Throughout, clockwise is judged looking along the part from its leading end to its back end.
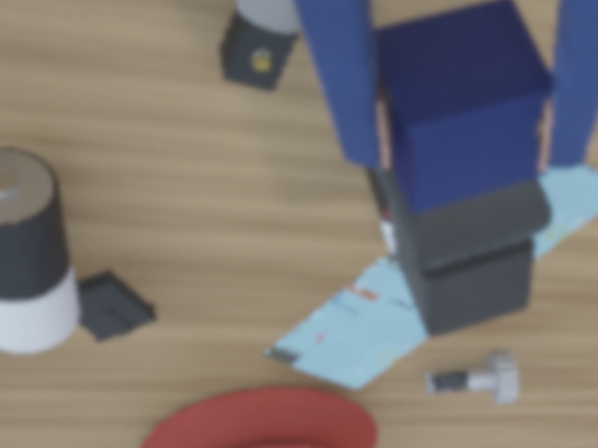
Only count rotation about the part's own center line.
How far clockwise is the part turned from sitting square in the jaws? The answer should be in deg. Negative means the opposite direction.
20
